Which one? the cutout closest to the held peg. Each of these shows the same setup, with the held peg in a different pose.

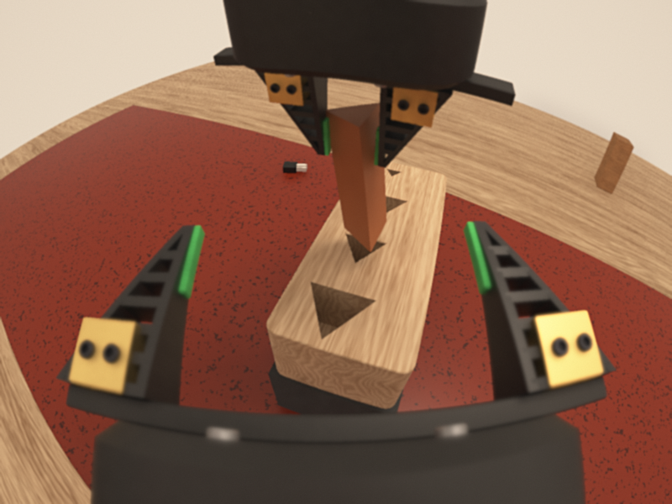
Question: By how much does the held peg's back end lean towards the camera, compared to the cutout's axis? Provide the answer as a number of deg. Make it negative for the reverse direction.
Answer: 7
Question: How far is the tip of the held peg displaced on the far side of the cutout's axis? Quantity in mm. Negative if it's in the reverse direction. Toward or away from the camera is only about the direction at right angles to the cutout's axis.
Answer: -1.6
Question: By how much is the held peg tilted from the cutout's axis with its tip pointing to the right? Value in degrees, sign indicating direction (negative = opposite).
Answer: 9
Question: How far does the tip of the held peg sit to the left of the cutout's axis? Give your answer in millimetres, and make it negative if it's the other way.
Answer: -2.0
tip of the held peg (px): [367, 233]
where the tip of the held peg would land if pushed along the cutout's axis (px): [365, 247]

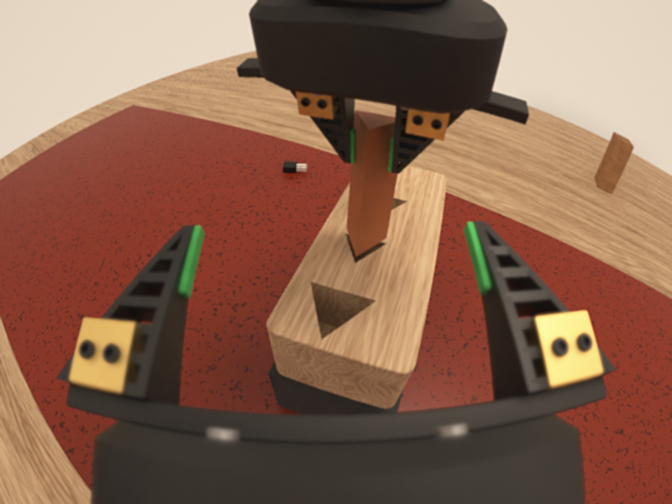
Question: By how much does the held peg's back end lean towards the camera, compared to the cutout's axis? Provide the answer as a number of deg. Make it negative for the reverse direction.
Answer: 0
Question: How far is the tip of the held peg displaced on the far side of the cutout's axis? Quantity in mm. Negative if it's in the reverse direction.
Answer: 0.0
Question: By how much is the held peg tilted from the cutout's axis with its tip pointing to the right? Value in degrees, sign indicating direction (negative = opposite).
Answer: 0
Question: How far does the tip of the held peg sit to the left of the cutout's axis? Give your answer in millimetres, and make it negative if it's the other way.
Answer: 0.0
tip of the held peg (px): [363, 240]
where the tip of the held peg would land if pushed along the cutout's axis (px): [362, 245]

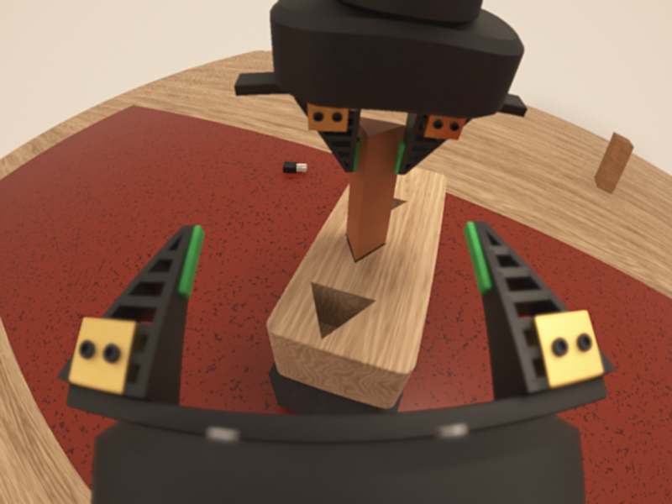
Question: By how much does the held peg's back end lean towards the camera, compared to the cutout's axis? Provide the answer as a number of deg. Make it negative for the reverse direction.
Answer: 0
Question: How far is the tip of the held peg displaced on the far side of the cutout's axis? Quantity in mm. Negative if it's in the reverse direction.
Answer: -0.1
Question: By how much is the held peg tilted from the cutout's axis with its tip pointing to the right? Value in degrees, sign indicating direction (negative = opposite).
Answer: 0
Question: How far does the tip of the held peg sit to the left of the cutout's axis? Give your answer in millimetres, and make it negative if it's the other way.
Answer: 0.0
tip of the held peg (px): [362, 244]
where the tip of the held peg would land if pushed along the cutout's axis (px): [362, 245]

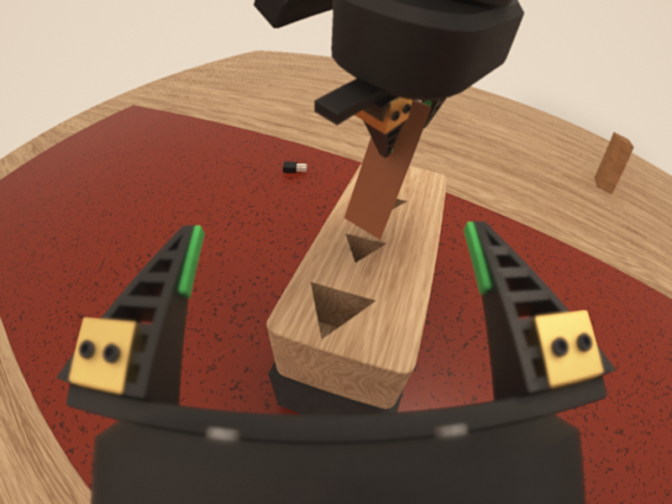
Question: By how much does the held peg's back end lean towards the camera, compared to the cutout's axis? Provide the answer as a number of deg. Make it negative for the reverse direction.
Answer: -12
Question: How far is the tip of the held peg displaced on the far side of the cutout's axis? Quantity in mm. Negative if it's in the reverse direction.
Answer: 2.5
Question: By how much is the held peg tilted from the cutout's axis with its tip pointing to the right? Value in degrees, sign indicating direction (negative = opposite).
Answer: -12
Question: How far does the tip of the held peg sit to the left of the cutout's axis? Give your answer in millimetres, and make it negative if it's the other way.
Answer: -2.1
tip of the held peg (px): [368, 225]
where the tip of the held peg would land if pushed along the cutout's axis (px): [365, 243]
